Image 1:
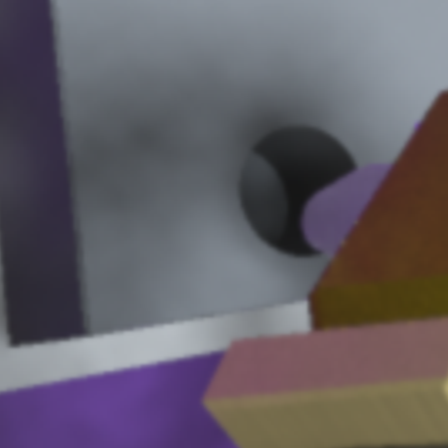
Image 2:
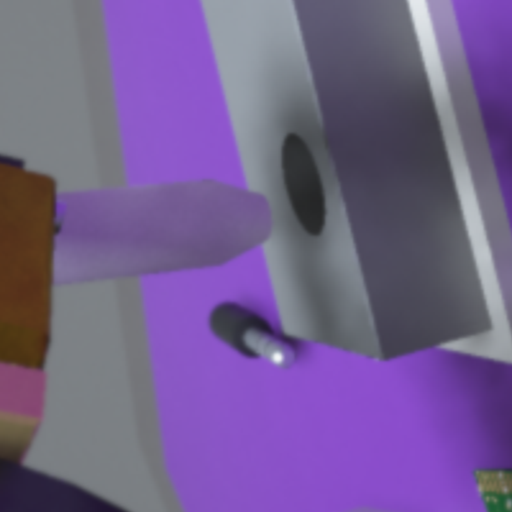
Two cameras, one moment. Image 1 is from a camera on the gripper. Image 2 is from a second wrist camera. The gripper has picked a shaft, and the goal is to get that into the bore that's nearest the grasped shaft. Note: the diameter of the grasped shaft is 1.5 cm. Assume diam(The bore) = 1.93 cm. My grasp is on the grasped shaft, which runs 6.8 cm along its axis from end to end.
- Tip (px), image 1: (328, 220)
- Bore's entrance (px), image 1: (303, 190)
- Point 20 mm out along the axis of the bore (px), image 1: (389, 172)
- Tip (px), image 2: (261, 217)
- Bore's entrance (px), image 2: (302, 184)
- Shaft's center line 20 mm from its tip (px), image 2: (152, 228)
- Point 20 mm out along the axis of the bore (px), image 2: (198, 210)
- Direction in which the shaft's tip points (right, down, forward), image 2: [0.95, -0.08, 0.29]
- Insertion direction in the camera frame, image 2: [0.95, -0.23, 0.20]
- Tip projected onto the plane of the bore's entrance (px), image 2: (317, 203)
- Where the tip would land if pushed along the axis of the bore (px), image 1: (283, 229)

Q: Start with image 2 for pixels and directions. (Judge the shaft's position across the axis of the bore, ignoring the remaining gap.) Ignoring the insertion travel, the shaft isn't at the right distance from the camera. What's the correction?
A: Move it farther from the camera.

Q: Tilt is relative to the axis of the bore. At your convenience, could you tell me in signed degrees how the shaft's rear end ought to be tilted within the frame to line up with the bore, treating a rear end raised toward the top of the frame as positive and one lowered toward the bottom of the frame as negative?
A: -8°

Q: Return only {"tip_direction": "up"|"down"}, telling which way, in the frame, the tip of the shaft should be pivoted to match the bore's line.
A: {"tip_direction": "up"}

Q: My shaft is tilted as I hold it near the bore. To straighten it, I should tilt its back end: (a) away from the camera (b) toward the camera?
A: a

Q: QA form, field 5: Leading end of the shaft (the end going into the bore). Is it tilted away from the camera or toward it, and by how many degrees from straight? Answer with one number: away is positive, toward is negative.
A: 6°
